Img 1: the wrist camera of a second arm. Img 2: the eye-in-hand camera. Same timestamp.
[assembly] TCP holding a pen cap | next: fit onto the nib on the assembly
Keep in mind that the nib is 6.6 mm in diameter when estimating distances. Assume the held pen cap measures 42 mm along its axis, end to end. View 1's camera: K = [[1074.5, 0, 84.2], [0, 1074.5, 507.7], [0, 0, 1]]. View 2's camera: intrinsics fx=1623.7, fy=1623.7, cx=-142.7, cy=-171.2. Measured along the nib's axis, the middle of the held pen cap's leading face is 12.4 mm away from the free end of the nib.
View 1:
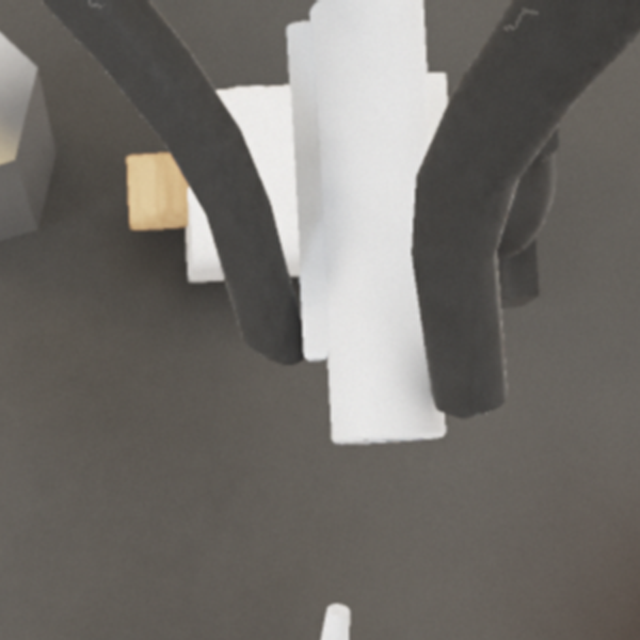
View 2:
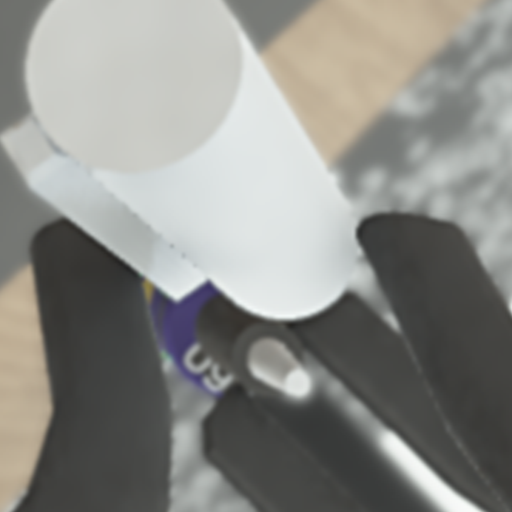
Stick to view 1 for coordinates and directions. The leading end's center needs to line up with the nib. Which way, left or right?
Left

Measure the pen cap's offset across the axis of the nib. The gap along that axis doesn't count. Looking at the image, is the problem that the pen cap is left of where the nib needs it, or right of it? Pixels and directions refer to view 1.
It's right of it.

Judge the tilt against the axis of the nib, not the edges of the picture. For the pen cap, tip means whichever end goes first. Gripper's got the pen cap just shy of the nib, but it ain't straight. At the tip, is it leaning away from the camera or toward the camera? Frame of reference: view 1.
Toward

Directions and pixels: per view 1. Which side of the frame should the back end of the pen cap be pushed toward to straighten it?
Right

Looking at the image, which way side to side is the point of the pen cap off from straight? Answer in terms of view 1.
Right

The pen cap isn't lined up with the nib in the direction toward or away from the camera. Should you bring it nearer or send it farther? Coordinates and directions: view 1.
Nearer
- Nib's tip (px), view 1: (338, 610)
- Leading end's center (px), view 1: (388, 439)
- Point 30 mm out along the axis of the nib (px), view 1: (377, 299)
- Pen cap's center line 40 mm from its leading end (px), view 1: (366, 27)
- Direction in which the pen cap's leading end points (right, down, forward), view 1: [0.06, 1.00, 0.01]
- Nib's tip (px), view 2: (298, 383)
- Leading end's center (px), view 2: (281, 240)
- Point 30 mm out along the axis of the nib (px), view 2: (427, 487)
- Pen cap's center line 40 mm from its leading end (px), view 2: (141, 75)
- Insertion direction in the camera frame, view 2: [0.02, 0.14, 0.99]
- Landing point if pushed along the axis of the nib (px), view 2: (243, 222)
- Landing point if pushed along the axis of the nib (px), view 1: (373, 550)
